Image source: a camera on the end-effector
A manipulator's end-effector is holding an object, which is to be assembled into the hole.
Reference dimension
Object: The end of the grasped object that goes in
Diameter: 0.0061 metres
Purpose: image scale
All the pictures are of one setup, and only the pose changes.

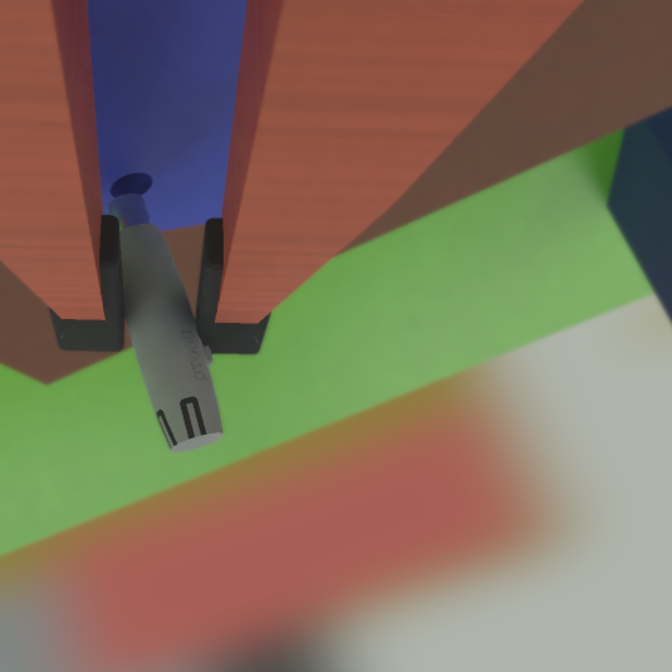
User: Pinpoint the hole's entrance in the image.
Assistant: (131,186)
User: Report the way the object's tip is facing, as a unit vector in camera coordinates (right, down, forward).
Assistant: [-0.28, -0.92, 0.28]

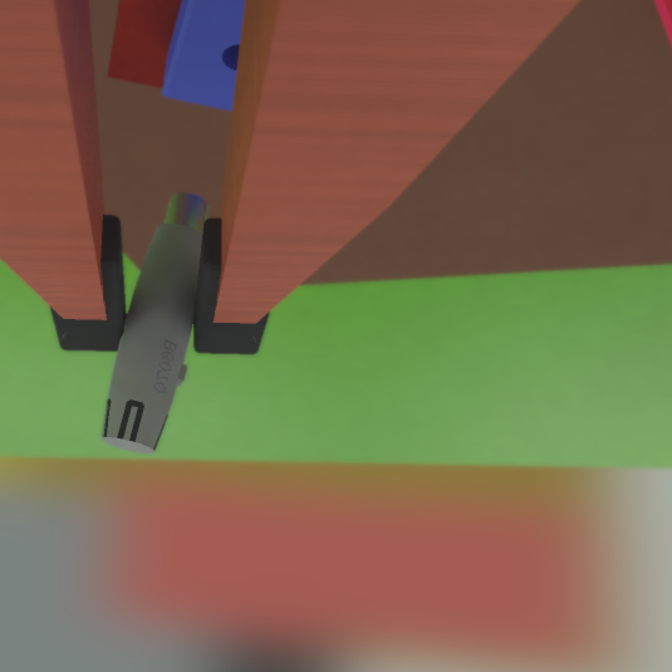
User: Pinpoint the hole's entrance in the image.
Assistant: (242,58)
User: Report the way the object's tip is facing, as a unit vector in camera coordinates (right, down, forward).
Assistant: [0.23, -0.93, 0.27]

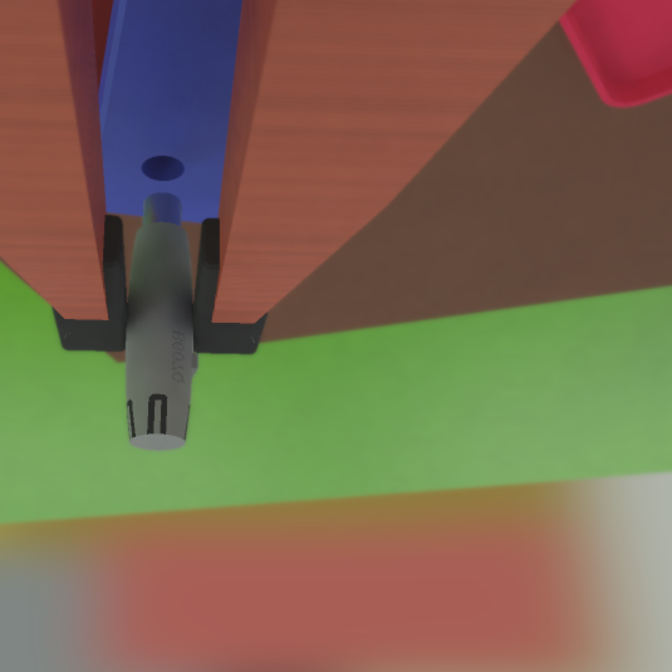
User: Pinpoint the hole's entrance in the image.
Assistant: (162,168)
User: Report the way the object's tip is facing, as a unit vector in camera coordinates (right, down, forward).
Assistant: [0.01, -0.93, 0.37]

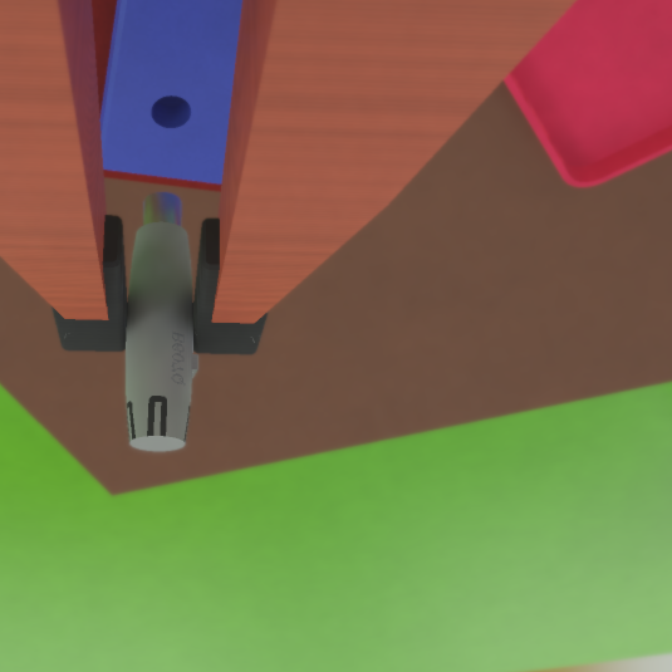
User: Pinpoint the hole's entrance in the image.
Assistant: (171,112)
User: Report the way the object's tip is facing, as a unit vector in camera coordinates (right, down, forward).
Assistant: [0.01, -0.93, 0.36]

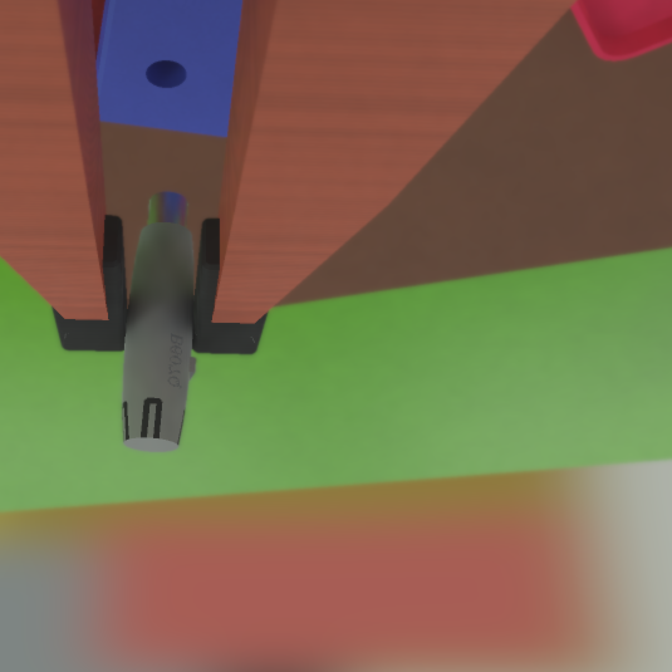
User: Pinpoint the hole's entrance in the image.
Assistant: (166,74)
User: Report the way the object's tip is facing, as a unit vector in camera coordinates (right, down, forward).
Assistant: [0.06, -0.94, 0.34]

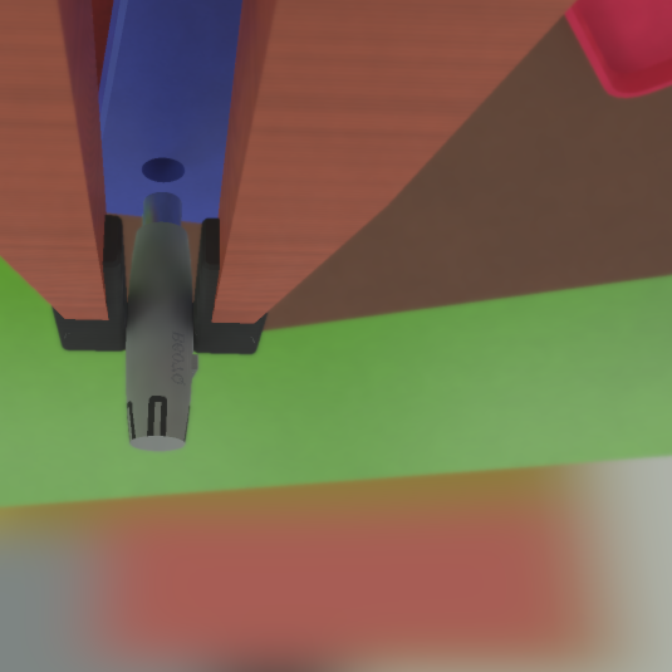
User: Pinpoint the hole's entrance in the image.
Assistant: (163,170)
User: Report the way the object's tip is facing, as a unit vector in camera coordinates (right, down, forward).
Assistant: [0.01, -0.93, 0.36]

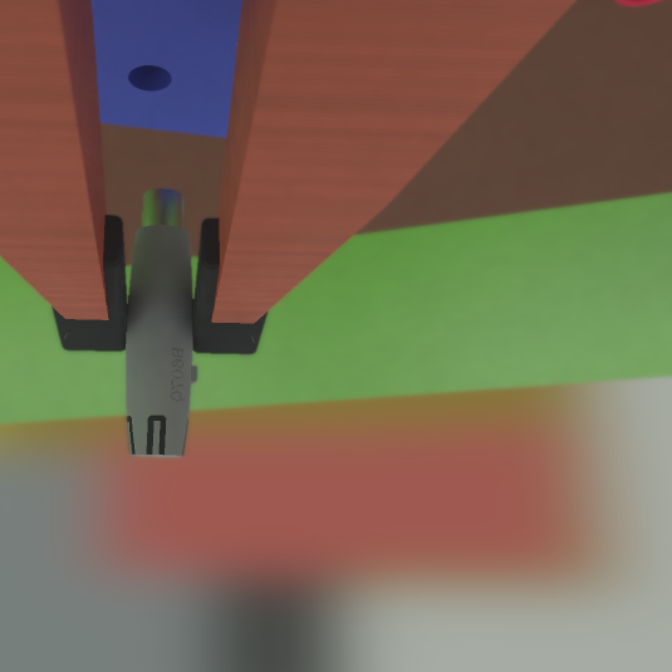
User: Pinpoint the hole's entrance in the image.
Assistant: (149,78)
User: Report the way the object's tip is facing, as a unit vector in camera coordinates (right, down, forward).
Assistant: [0.02, -0.99, 0.13]
